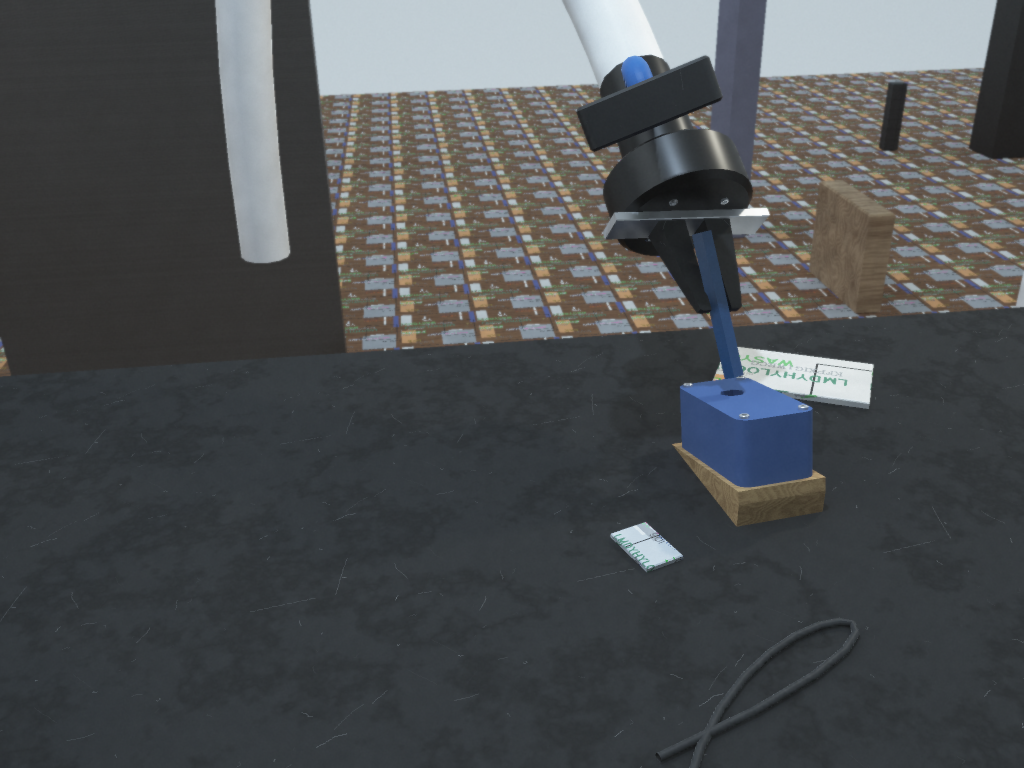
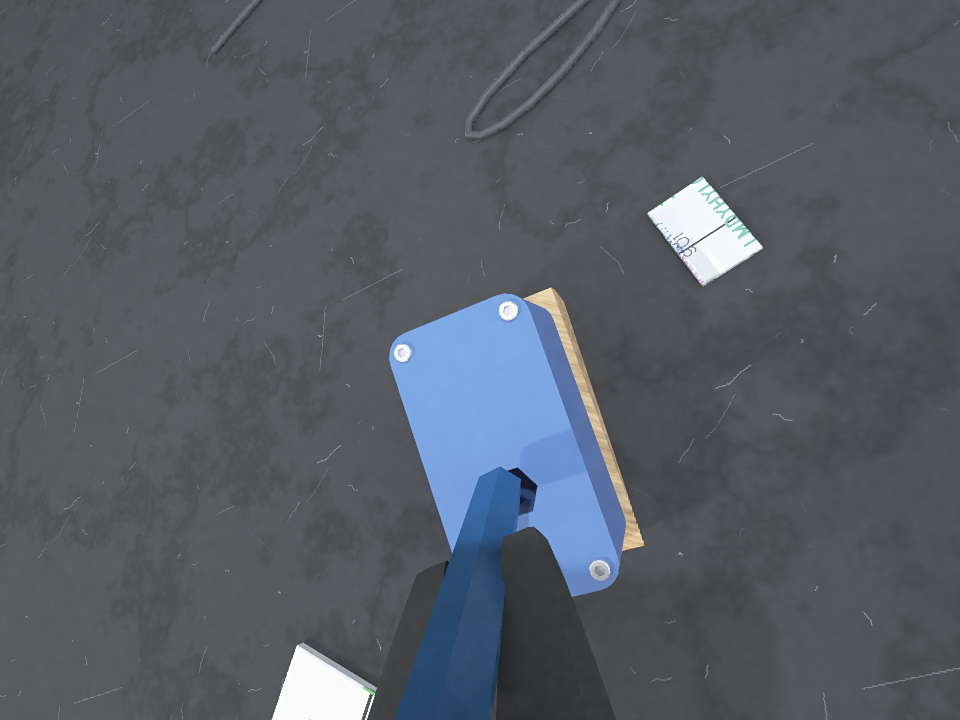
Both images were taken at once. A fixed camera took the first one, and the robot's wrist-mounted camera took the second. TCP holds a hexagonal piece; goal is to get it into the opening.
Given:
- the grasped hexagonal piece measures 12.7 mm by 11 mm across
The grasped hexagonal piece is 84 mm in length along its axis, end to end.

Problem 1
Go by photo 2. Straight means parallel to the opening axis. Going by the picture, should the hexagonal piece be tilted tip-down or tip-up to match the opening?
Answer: tip-down
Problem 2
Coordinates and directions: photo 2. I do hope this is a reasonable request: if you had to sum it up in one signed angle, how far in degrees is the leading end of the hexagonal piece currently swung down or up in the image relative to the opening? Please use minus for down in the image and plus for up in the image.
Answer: +8°
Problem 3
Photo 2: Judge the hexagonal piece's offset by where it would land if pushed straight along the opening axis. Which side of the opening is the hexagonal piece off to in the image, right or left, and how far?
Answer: Left, 1.0 mm
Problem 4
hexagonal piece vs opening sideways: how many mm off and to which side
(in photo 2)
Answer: 1.0 mm, left
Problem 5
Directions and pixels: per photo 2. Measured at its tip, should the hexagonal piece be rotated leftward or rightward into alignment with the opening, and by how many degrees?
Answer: Rightward, 10°
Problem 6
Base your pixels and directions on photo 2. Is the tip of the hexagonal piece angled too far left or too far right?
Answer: Too far left
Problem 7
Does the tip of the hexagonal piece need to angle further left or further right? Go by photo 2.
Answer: Further right
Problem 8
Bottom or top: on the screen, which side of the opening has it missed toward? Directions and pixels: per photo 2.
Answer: top
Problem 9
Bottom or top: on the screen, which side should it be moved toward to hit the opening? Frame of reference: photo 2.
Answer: bottom
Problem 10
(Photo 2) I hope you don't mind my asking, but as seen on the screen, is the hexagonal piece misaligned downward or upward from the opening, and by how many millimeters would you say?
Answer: Upward, 3.4 mm
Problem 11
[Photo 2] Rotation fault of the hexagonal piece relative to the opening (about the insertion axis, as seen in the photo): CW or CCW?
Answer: CCW
